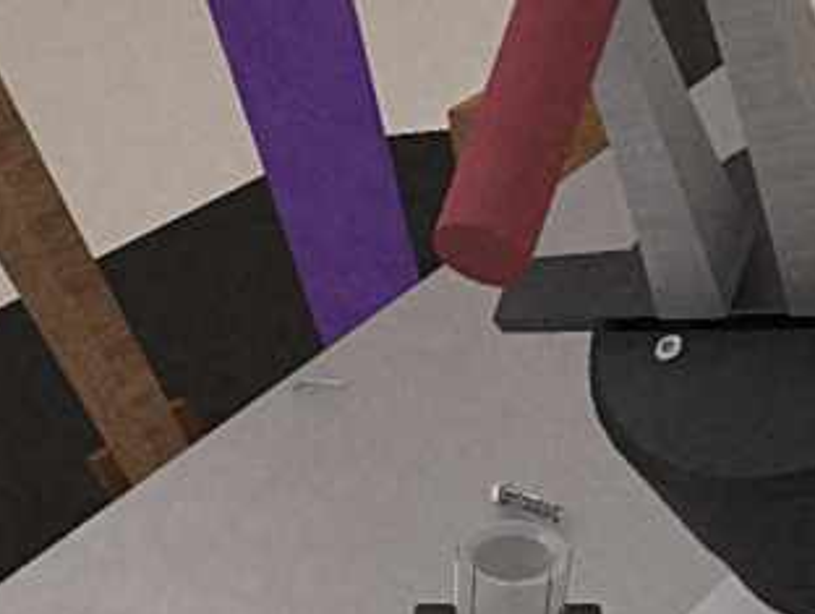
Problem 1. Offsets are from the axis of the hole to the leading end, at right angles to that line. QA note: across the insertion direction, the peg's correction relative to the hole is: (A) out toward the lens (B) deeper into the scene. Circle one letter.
A

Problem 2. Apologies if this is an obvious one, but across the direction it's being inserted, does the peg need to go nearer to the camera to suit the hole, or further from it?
nearer

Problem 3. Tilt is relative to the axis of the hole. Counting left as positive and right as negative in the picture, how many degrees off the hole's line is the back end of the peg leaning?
-16°

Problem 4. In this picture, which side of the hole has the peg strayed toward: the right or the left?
It has strayed toward the left.

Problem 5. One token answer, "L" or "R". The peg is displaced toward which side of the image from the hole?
L

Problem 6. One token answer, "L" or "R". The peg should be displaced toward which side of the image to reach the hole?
R

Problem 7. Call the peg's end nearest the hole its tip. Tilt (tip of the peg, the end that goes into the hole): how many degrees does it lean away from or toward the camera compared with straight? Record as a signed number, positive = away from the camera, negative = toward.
-45°
